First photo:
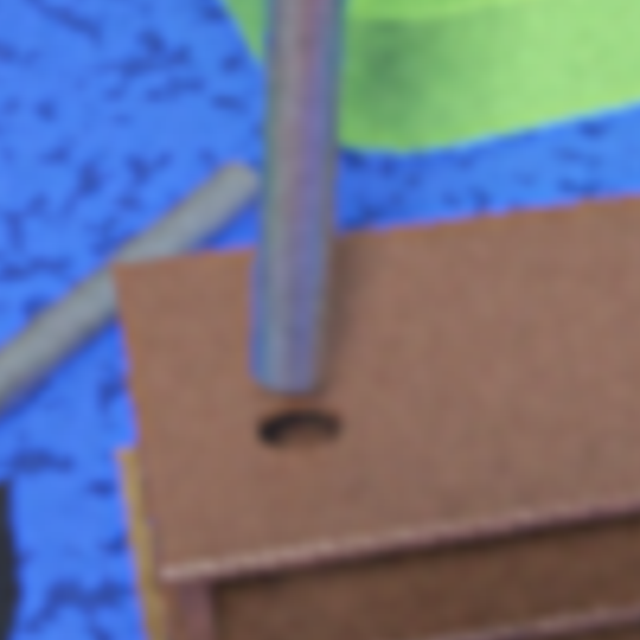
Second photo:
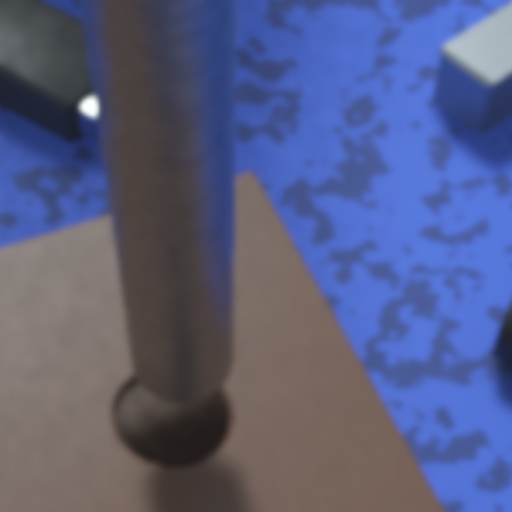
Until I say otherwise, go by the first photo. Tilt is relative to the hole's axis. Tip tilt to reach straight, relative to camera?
7° away from the camera.

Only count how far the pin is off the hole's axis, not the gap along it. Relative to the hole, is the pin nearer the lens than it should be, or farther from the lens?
Nearer

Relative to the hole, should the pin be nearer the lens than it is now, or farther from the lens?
Farther

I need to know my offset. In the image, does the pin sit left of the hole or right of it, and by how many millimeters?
Left of it, 0.7 mm

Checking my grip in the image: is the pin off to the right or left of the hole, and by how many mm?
Left, 0.7 mm

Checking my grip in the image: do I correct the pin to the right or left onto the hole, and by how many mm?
Right, 0.7 mm

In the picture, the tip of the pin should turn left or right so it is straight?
right

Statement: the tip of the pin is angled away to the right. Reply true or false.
false
